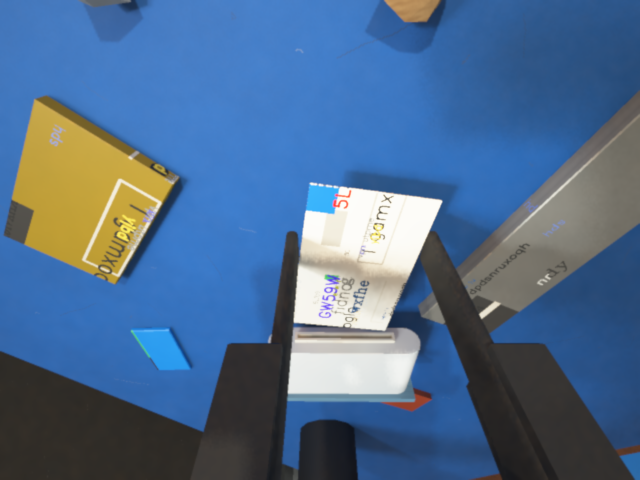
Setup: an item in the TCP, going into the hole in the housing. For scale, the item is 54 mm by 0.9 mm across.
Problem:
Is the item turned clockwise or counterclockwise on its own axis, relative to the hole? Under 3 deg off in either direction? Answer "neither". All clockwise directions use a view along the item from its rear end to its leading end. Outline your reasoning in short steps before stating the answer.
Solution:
Across its leading end, its midline runs from [293, 321] to [382, 329]
Matched to the hole, that would run from [293, 321] to [382, 330]
So it's rolled about 0°
Final answer: neither
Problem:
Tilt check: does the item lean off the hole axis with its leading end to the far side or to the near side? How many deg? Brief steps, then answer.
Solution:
Leading end at [338, 325]
50 mm back along its center line: [357, 259]
If it were straight, that would be at [342, 259]
The difference has a component of 1.3 px to the far side
At about 1.4 px/mm, that's 1.3 / 1.4 = 0.9 mm
Its rear end leans asin(0.9 / 50) = 1° that way, so its leading end points to the near side
Final answer: 1 deg to the near side
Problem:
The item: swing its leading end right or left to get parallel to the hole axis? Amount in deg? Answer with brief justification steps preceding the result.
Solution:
Leading end at [338, 325]
50 mm back along its center line: [357, 259]
If it were straight, that would be at [342, 259]
The difference has a component of 15.2 px right
At about 2.15 px/mm, that's 15.2 / 2.15 = 7.1 mm
Its rear end leans asin(7.1 / 50) = 8° that way, so its leading end points left
Final answer: 8 deg right
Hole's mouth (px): [344, 336]
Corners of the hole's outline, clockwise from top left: [297, 334], [391, 334], [392, 338], [297, 337]
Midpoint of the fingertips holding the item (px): [360, 244]
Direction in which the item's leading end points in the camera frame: [-0.14, 0.79, 0.60]
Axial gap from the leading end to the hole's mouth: 10.8 mm
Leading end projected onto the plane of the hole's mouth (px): [337, 337]
